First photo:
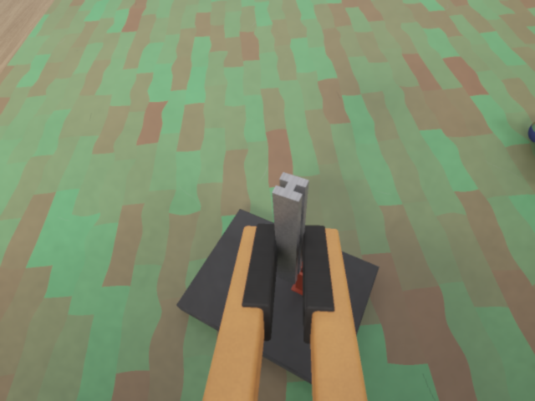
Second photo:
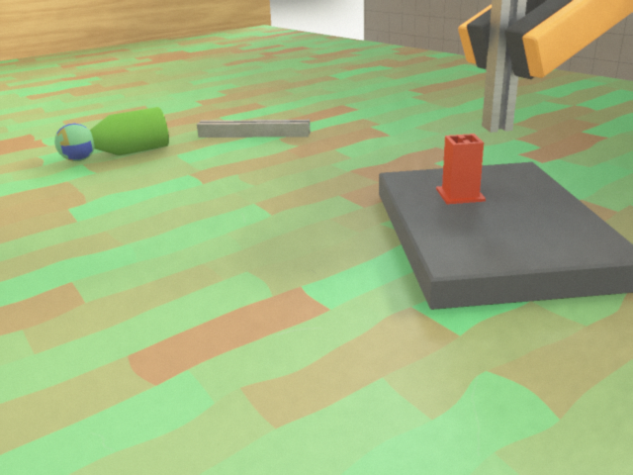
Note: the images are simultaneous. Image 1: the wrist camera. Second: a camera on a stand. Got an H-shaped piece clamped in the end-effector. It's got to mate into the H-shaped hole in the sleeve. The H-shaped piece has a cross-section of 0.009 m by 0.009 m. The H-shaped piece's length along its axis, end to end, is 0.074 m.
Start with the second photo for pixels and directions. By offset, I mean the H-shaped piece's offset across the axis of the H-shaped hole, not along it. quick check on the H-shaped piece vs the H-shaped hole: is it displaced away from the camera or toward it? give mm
toward the camera, 4.3 mm

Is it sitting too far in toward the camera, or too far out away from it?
Too far in toward the camera

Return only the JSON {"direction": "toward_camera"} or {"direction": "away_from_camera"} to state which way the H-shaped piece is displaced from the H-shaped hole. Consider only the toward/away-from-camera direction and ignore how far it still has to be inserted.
{"direction": "toward_camera"}

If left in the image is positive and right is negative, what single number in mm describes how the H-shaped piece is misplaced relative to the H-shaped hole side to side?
-12.4 mm

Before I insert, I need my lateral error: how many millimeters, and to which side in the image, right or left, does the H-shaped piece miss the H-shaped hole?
12.4 mm, right
